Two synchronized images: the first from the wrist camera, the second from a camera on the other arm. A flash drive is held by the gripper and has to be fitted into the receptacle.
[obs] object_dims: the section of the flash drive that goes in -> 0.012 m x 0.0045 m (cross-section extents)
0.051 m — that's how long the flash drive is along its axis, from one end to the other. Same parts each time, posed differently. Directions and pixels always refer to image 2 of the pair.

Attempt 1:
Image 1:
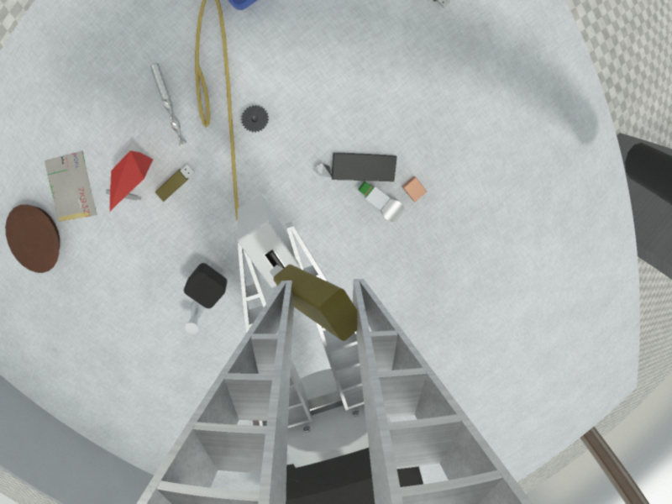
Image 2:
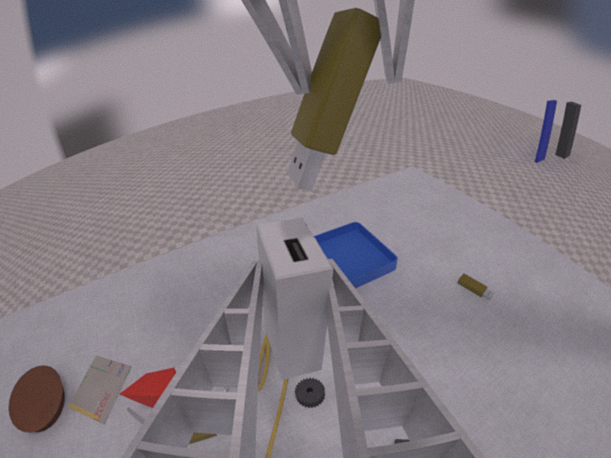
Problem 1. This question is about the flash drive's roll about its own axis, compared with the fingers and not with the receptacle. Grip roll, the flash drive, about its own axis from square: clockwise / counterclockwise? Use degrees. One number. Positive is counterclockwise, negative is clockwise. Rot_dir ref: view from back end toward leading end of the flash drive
32.0
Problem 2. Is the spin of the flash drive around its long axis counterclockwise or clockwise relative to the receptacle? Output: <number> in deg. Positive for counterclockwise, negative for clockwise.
-0.2
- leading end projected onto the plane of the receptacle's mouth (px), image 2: (297,245)

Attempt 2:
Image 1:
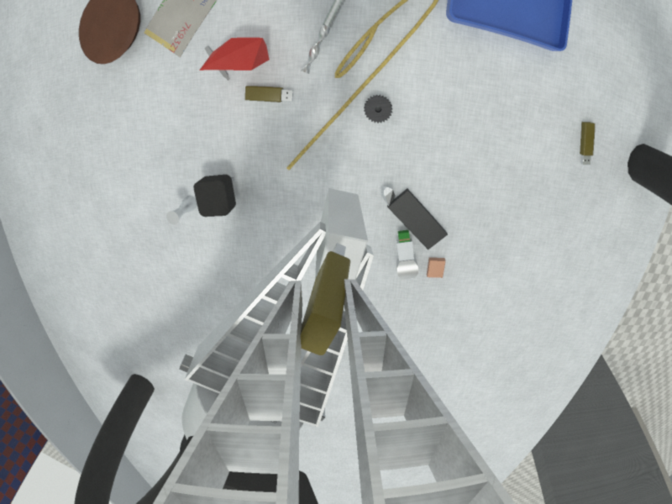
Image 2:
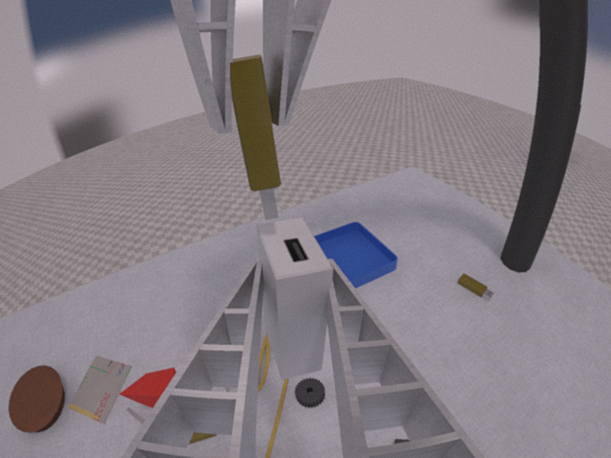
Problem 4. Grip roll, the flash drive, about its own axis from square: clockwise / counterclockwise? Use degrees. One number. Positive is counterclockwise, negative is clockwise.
-22.7
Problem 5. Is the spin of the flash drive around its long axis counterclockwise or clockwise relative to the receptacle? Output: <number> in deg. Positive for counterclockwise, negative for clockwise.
-9.3
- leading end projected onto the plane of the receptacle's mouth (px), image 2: (271,229)
